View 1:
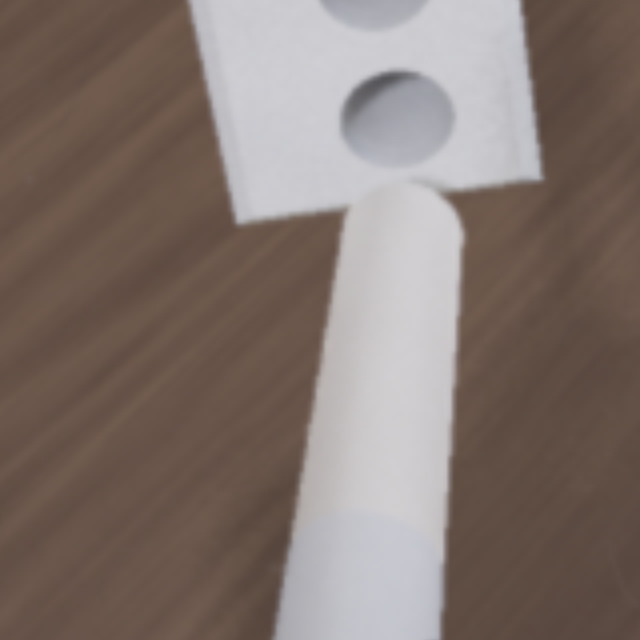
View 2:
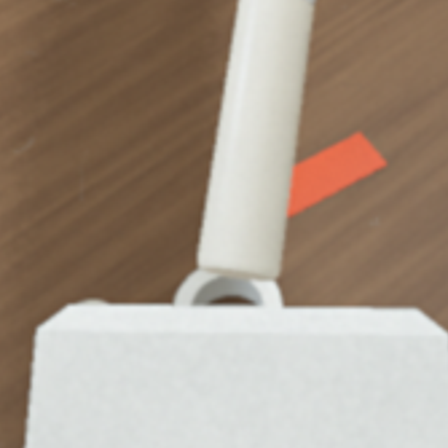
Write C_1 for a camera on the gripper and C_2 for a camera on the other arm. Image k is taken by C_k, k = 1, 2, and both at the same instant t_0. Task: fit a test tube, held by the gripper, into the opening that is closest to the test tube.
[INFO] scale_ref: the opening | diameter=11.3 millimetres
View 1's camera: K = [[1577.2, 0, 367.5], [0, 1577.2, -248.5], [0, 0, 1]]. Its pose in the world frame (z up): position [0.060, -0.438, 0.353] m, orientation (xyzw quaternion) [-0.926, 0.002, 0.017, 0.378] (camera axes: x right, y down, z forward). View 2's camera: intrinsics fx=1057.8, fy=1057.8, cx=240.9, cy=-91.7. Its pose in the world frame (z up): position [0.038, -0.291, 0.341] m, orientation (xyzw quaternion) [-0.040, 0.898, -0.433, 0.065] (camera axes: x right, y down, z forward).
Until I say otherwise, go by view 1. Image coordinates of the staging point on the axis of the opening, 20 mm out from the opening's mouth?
(412,255)
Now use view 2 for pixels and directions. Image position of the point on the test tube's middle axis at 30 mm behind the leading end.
(269,55)
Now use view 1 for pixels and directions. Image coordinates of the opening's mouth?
(397,120)
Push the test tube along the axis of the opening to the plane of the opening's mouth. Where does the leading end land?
(396,157)
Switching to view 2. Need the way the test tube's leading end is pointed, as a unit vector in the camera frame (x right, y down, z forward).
[-0.15, 0.89, -0.43]
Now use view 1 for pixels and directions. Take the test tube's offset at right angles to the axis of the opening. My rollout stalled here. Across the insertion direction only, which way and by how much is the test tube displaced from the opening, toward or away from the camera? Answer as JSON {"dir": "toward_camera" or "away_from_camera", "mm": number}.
{"dir": "away_from_camera", "mm": 4.2}
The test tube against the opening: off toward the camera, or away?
away
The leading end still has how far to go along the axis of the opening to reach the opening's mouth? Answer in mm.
10.6 mm
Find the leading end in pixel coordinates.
(403,226)
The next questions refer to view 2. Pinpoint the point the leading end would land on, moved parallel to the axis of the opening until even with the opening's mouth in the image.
(236,362)
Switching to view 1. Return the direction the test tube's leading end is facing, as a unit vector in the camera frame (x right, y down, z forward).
[0.09, -0.35, 0.93]
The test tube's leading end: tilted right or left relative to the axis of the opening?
right
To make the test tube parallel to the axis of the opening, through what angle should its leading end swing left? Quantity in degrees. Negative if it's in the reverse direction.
+8
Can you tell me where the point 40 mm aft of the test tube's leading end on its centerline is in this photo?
(361,597)
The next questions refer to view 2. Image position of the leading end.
(237,274)
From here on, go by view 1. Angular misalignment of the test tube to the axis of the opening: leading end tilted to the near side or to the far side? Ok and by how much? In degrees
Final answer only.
far side, 1°
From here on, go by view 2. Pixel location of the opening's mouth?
(229,359)
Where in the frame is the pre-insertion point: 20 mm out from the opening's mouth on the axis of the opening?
(232,194)
